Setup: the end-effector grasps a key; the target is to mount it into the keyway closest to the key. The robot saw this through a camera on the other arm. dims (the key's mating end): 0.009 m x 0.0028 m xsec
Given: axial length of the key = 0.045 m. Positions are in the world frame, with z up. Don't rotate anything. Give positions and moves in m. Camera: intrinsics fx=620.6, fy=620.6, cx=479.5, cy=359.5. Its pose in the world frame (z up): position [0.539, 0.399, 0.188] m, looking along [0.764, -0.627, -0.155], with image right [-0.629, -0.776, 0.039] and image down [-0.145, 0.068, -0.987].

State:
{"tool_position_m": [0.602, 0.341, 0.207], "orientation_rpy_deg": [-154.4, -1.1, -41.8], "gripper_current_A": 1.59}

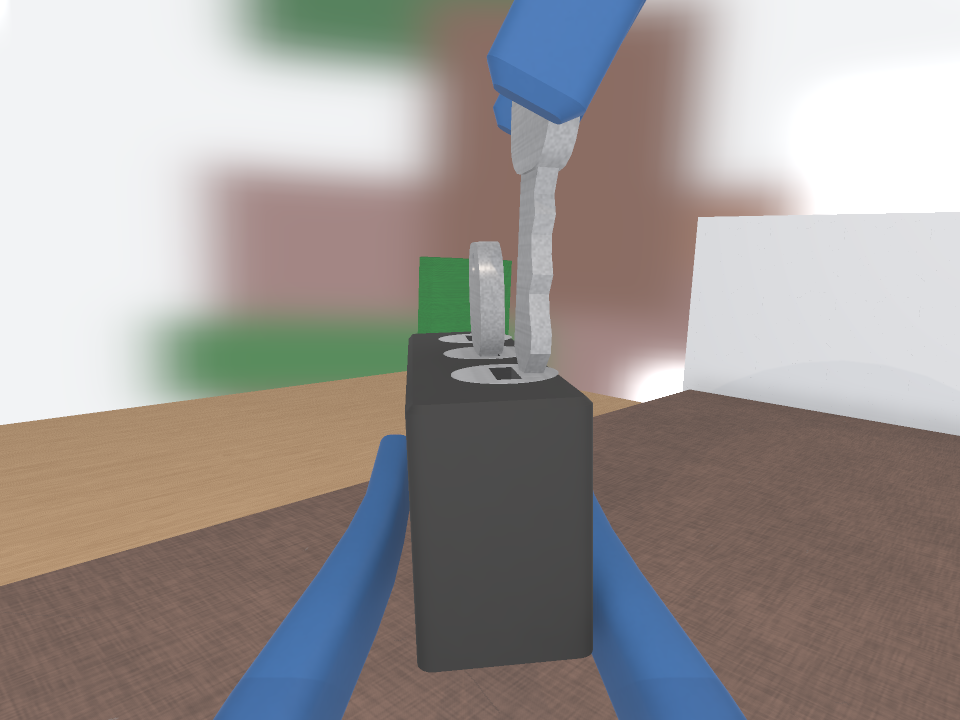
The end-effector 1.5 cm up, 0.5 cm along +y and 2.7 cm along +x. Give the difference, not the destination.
[0.027, 0.005, 0.015]
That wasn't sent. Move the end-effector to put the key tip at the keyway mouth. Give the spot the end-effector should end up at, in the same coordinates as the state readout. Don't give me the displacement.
[0.604, 0.344, 0.207]
